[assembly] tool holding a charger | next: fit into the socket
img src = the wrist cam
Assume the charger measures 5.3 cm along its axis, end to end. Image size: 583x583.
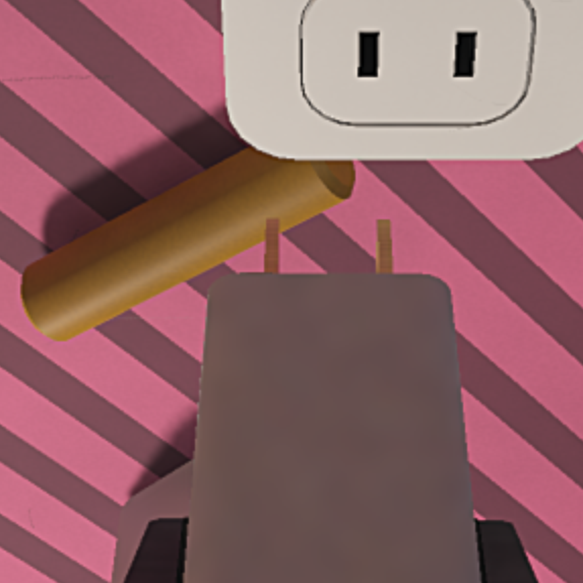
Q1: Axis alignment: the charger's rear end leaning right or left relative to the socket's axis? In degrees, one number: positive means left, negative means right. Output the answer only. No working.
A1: 0
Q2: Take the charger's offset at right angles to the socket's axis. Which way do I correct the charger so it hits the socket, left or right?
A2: right
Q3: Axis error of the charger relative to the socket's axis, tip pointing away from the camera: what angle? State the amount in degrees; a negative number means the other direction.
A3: 0
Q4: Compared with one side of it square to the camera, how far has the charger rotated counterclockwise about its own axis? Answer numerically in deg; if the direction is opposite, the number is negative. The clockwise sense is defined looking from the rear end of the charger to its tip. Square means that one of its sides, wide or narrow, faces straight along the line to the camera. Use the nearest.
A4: -1
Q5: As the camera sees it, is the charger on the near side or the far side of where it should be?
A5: the far side
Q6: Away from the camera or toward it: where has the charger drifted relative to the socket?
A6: Away from it
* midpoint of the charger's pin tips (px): (327, 236)
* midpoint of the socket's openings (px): (416, 54)
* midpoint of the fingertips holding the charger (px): (330, 529)
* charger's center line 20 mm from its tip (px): (329, 372)
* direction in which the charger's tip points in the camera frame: [0.00, -0.58, 0.81]
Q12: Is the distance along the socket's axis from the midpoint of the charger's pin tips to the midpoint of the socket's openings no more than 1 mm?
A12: no
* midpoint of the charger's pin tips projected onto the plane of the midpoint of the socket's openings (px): (326, 74)
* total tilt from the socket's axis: 0°
